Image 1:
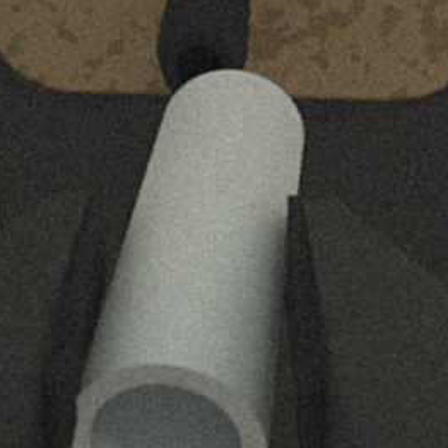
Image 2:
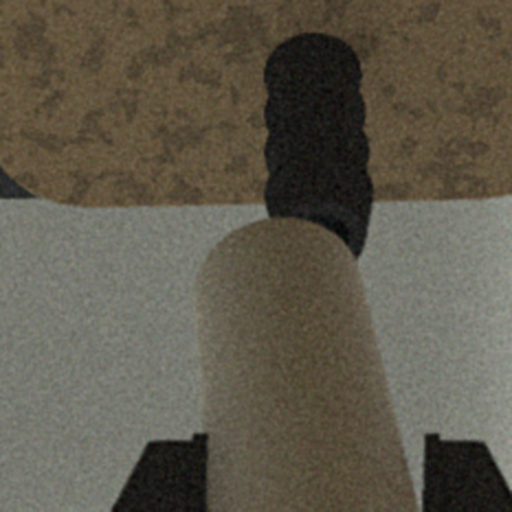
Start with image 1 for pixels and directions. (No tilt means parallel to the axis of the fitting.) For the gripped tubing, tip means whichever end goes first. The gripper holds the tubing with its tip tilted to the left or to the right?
The tip is tilted to the right.
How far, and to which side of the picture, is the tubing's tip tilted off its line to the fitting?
3.7° to the right
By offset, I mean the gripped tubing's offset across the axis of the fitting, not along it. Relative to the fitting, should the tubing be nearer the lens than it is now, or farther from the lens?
Nearer
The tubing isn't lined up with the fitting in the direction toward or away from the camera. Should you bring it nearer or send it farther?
Nearer
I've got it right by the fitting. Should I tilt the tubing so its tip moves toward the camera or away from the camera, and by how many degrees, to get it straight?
Tip away from the camera, 7.3°
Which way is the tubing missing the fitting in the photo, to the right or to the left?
It's missing it to the right.
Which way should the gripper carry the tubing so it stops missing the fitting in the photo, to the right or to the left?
It should carry it to the left.
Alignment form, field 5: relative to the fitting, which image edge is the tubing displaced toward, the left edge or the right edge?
Right edge
